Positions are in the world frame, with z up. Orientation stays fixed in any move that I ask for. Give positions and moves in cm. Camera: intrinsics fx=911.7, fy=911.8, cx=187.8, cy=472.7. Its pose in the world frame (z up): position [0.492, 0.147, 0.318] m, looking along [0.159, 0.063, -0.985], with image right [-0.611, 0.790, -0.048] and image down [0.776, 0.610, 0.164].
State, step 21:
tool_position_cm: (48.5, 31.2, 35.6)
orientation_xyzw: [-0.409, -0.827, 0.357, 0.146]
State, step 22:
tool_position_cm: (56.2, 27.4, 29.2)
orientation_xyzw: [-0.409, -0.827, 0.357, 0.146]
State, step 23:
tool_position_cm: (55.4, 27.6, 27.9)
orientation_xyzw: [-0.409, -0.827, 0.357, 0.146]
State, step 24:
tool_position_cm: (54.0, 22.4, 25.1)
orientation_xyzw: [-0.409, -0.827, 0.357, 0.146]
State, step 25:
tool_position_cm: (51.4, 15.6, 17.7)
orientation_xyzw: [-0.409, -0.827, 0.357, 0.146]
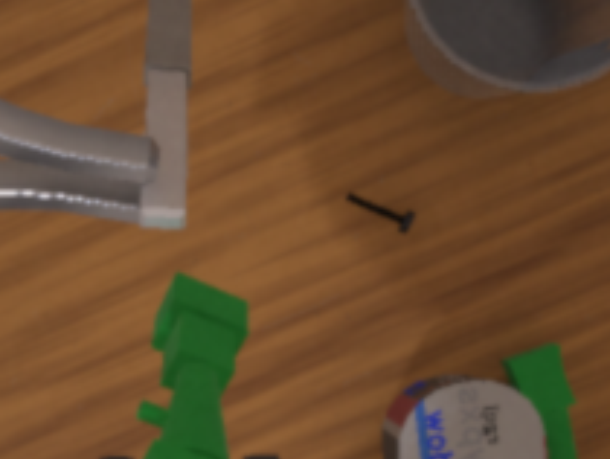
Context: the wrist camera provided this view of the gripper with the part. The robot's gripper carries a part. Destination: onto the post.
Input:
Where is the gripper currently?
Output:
(51.4, 15.6, 17.7)
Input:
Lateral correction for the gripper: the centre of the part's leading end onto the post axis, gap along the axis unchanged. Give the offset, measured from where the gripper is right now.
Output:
(-0.6, -1.3, 1.1)
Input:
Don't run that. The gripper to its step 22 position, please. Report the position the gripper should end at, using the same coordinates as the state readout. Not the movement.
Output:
(56.2, 27.4, 29.2)
